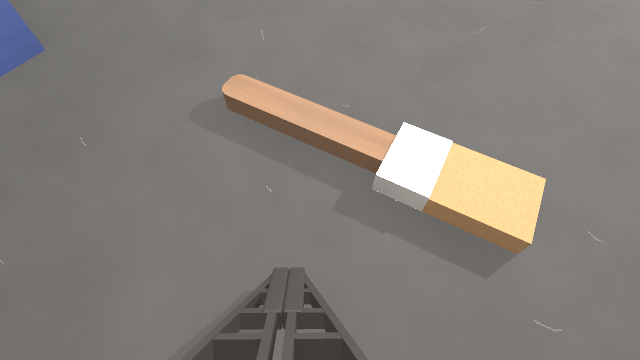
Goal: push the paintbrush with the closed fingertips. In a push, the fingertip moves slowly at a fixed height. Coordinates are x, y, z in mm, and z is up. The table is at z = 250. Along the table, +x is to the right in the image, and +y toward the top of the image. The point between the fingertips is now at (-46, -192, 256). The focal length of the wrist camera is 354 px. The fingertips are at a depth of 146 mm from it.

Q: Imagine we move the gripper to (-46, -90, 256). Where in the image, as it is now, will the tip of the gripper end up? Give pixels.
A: (296, 96)

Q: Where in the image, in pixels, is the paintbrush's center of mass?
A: (386, 154)

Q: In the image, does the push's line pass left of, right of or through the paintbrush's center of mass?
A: Left of it

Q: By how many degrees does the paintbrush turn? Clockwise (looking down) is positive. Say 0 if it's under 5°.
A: 16

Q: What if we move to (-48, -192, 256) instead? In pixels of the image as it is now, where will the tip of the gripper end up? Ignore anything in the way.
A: (283, 274)

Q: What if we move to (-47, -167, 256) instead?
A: (288, 219)
